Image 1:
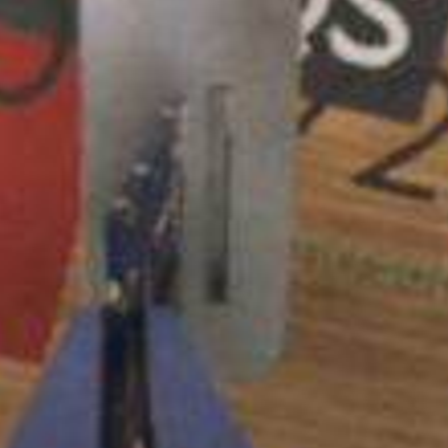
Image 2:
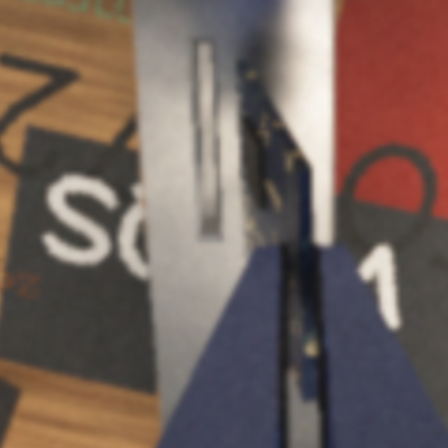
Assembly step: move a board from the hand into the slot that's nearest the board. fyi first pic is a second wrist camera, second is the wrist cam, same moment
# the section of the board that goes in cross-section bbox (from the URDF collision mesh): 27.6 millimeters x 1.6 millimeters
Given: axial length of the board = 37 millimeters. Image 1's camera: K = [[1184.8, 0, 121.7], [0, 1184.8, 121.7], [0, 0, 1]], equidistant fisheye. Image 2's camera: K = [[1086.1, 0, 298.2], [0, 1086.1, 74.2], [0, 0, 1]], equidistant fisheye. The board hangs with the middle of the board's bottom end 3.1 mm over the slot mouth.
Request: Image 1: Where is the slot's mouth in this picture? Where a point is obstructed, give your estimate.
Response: [221, 199]
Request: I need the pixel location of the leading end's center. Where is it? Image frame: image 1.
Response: [179, 203]
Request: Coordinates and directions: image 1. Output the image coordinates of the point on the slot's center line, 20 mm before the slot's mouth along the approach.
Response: [236, 269]
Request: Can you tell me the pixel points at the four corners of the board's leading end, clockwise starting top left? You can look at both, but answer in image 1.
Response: [172, 94], [185, 94], [186, 304], [173, 303]
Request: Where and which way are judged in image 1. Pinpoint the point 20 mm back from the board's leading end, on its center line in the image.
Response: [149, 275]
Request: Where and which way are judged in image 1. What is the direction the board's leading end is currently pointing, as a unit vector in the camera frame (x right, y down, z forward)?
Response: [0.20, -0.32, 0.92]
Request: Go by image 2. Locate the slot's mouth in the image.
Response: [205, 144]
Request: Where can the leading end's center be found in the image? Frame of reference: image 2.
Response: [244, 159]
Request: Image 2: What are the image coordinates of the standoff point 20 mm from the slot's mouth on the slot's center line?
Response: [194, 208]
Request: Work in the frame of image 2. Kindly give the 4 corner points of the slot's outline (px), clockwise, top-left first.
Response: [193, 44], [210, 44], [218, 237], [201, 237]
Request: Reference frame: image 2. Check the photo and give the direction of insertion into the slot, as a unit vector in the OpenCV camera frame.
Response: [-0.01, -0.32, 0.95]
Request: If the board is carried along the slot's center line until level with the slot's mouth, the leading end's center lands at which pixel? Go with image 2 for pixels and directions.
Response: [245, 150]
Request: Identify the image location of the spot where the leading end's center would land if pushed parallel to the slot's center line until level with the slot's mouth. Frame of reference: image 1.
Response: [178, 193]
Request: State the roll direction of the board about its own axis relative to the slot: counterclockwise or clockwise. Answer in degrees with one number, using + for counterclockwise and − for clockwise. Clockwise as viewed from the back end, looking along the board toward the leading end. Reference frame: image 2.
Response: 0.8
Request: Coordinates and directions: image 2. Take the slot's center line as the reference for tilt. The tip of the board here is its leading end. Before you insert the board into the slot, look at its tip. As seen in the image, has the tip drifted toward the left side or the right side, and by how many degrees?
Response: The left side, 12.0 degrees
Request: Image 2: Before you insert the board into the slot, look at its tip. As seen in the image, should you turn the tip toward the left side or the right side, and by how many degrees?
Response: The right side, 12.0 degrees
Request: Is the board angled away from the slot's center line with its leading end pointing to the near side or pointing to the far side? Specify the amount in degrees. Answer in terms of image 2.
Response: Far side, 2.6 degrees
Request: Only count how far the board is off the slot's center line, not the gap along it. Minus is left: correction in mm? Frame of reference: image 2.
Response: -5.4 mm
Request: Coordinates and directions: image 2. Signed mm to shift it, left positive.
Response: 5.4 mm
